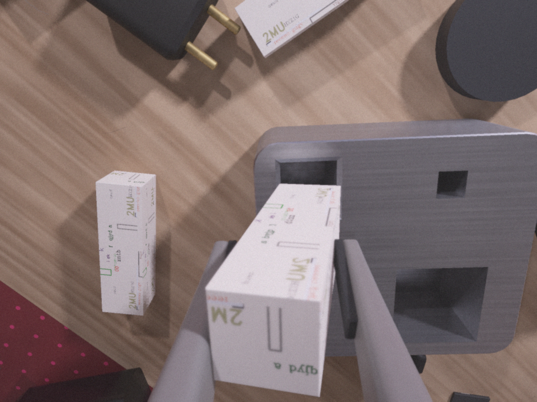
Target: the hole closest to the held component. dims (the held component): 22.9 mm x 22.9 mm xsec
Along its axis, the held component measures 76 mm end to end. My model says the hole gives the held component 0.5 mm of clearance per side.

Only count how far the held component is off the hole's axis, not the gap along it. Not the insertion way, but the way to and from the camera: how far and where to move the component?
3.8 mm closer to the camera

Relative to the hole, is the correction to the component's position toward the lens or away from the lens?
Toward the lens

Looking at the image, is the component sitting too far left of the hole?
Yes

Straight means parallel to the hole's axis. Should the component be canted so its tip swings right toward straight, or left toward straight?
Left

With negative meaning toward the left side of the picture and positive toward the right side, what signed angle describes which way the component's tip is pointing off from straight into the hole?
+11°

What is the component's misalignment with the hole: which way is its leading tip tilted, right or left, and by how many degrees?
Right, 11 degrees
